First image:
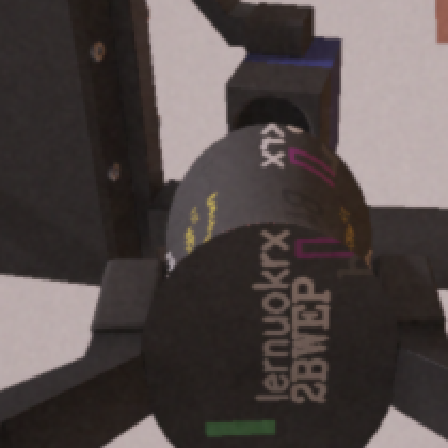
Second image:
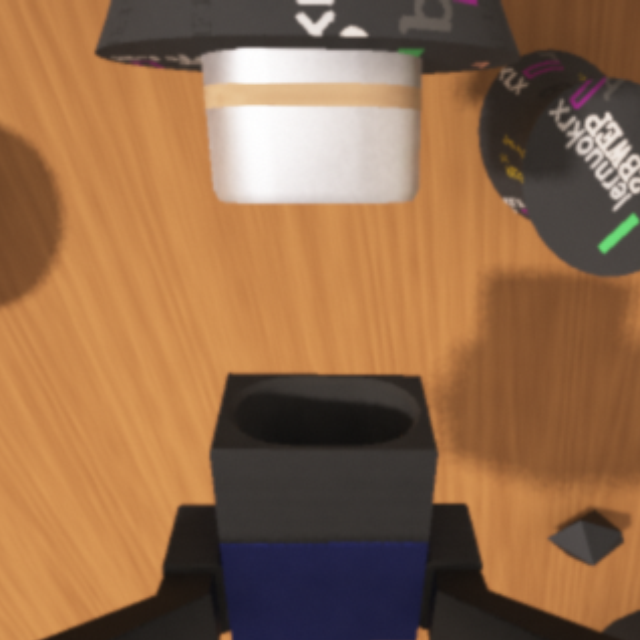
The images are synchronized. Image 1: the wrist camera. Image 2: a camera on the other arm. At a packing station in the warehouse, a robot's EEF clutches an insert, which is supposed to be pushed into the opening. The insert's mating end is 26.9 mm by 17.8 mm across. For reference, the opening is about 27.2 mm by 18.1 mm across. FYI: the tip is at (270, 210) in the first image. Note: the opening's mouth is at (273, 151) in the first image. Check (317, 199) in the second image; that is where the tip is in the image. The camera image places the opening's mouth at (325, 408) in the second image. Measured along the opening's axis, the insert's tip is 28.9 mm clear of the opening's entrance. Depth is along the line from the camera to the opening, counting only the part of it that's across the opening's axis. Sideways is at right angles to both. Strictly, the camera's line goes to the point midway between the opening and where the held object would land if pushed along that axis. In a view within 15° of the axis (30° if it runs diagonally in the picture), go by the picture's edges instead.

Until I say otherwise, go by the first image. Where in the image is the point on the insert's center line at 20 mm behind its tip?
(270, 263)
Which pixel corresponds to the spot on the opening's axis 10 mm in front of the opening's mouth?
(264, 170)
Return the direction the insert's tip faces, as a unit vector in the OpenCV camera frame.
[-0.08, -0.50, 0.86]
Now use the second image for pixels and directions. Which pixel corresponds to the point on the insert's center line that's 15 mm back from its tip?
(313, 69)
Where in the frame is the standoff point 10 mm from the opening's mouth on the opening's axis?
(325, 348)
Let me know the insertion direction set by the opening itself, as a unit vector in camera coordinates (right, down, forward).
[-0.05, 0.80, 0.59]
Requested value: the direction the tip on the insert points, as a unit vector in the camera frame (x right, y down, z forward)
[0.00, 0.91, 0.41]
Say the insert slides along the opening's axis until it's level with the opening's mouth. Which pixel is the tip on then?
(319, 390)
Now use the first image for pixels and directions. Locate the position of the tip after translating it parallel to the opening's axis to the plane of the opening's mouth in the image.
(295, 149)
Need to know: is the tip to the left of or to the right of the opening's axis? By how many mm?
4.6 mm right
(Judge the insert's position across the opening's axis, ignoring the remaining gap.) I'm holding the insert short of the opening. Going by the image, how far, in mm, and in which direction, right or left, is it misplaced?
4.6 mm, right
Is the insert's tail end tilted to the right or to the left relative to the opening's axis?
right
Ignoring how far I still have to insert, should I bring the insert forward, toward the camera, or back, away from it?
I should bring it back.
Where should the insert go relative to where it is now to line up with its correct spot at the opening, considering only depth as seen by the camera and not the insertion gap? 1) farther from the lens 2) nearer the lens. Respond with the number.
1
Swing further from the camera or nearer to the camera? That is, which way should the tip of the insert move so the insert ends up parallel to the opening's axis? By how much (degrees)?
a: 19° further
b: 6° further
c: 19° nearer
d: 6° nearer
d
